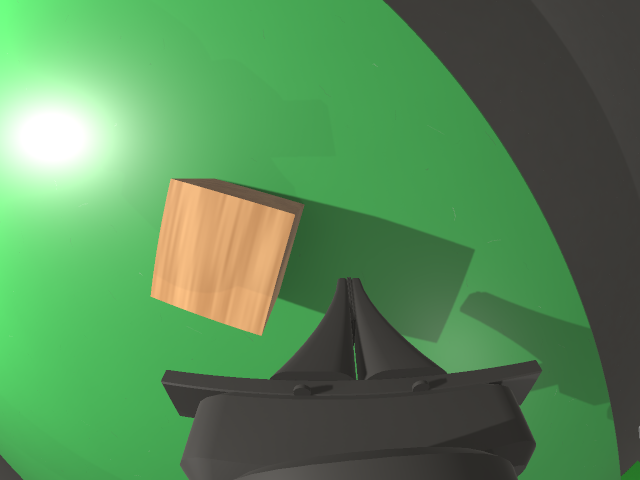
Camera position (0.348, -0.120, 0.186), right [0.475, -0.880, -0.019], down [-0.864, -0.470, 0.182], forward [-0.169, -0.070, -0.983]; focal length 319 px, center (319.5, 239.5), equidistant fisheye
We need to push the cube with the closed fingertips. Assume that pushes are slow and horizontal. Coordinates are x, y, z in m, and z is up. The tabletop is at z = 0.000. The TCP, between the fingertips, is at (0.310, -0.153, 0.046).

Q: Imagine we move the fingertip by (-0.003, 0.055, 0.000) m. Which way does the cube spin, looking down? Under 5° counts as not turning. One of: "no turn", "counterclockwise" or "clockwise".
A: counterclockwise

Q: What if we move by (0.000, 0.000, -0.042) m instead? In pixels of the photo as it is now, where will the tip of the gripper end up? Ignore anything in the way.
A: (343, 266)

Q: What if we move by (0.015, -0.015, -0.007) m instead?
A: (388, 272)

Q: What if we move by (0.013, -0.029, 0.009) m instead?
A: (418, 299)

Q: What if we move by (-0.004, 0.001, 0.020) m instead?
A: (344, 314)

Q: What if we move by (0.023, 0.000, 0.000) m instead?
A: (372, 248)

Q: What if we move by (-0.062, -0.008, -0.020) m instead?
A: (304, 370)

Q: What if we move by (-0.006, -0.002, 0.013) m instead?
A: (347, 314)
